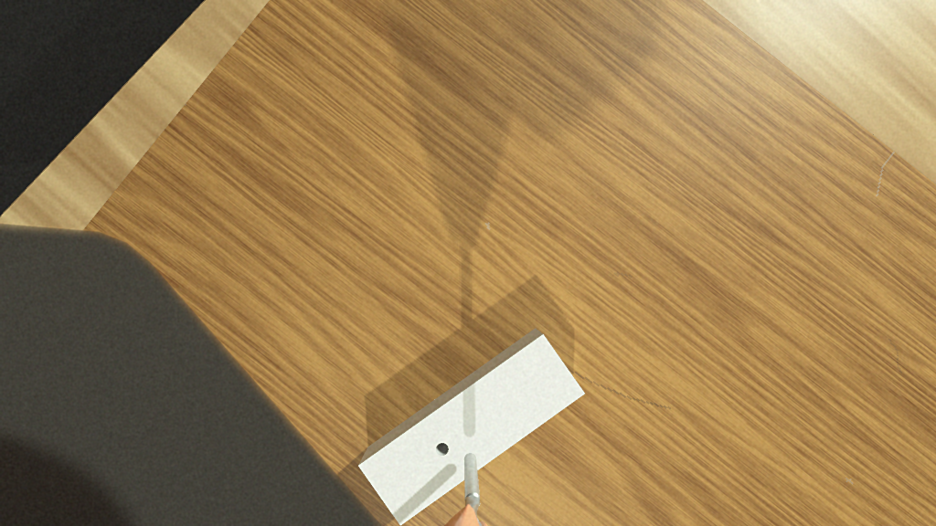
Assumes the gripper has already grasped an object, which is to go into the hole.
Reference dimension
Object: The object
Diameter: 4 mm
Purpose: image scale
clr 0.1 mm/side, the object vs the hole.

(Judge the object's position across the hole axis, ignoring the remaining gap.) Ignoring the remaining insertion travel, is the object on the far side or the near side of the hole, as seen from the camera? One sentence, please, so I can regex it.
It is on the far side.
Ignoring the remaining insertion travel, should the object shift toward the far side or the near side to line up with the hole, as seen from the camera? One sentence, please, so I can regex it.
It should shift toward the near side.
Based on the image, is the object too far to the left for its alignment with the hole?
No
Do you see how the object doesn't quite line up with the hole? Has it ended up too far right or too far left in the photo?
It's ended up too far right.
